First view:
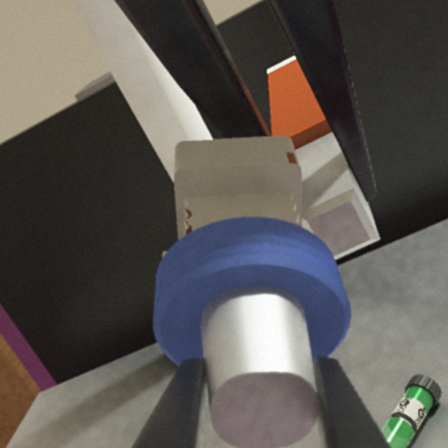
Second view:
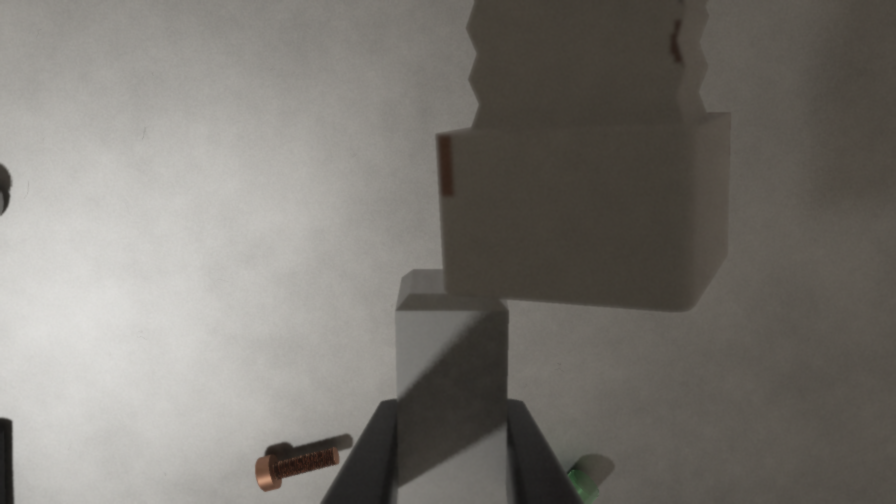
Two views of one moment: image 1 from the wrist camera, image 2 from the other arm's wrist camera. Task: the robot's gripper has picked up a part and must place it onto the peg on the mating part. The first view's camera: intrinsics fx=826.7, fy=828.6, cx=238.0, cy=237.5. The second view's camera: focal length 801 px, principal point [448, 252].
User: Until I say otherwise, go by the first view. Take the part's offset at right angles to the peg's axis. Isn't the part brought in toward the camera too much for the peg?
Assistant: Yes
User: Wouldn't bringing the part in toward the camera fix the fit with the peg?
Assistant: No
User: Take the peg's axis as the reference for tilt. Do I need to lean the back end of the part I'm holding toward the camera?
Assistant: Yes.
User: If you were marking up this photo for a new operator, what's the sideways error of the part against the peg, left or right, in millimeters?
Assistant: Left, 23 mm
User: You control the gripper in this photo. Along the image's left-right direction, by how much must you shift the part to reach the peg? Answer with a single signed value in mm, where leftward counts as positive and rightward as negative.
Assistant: -23 mm
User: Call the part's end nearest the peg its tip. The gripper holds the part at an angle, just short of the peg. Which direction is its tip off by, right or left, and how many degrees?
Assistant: Left, 4 degrees
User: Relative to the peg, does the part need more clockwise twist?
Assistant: No.
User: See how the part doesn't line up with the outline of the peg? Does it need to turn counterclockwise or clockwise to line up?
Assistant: counterclockwise
